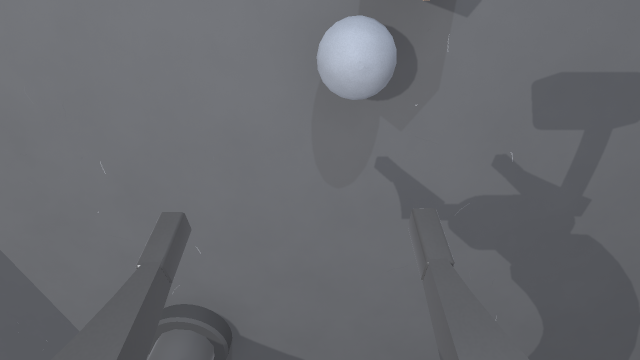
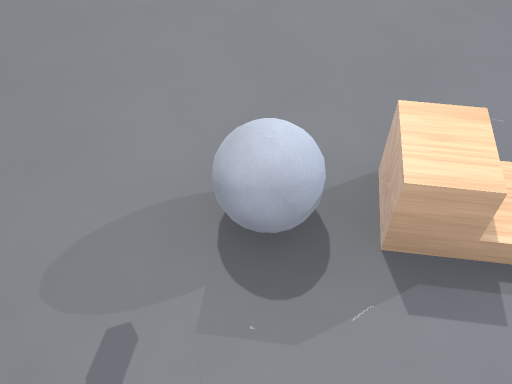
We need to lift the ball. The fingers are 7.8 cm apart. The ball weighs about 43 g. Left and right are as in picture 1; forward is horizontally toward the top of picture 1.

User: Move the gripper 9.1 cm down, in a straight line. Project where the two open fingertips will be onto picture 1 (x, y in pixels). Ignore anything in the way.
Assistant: (243, 135) and (374, 132)

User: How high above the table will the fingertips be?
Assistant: 6.6 cm

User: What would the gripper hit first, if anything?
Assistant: Nothing
